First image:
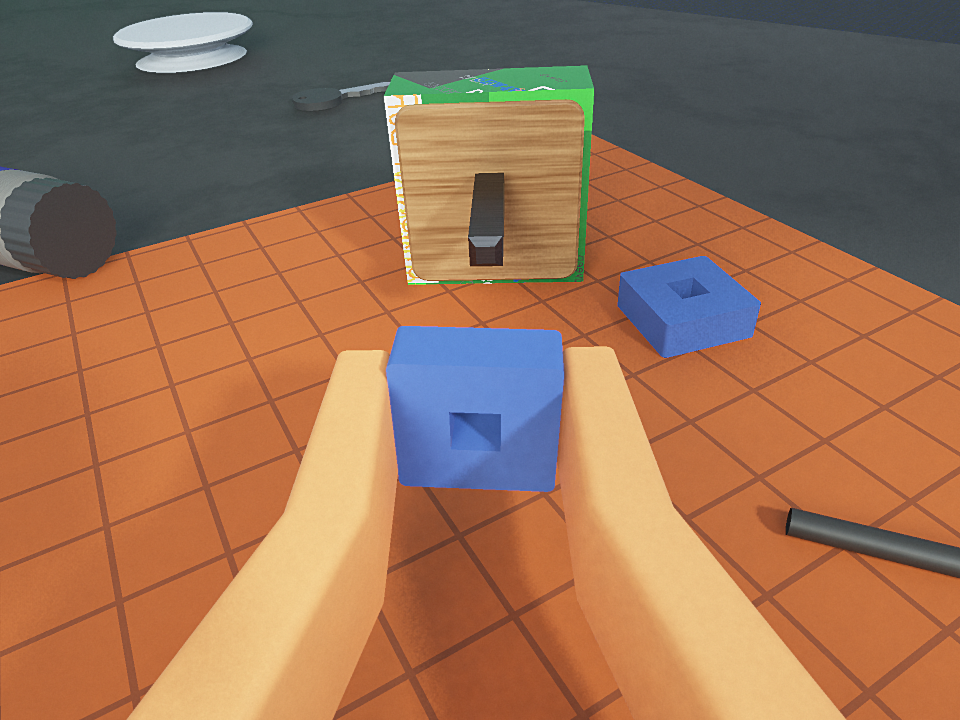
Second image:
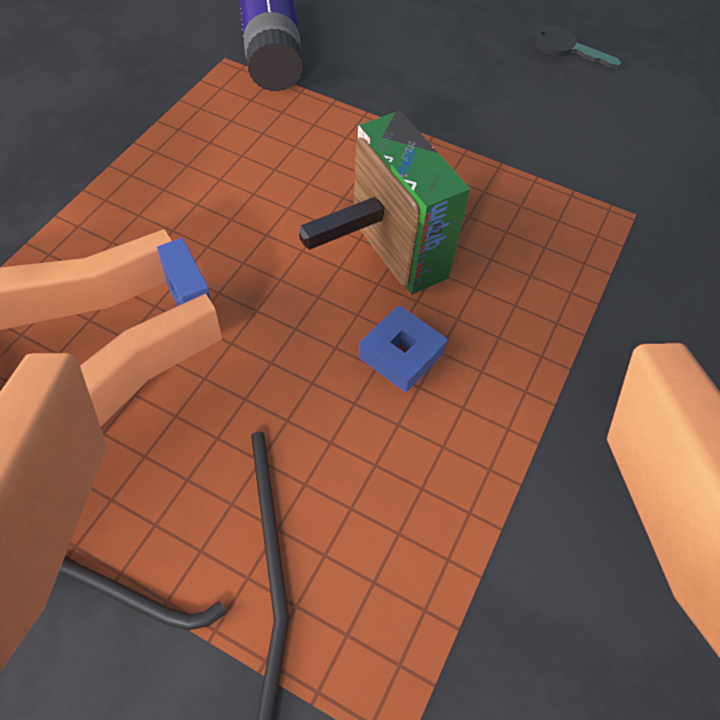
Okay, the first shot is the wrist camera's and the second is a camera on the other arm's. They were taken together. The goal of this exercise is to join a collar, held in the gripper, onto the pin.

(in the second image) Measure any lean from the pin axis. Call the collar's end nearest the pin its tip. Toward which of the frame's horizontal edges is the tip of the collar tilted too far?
Toward the bottom edge

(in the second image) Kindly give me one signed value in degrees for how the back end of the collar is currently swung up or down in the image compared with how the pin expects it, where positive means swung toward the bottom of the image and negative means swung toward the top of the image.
-2°

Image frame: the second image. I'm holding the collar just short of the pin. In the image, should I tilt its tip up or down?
Up

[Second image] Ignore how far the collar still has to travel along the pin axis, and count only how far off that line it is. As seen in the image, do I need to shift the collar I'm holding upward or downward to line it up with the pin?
upward

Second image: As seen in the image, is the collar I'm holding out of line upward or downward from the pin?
downward

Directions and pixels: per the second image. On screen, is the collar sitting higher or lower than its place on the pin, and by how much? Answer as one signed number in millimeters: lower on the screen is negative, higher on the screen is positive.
-0.9 mm
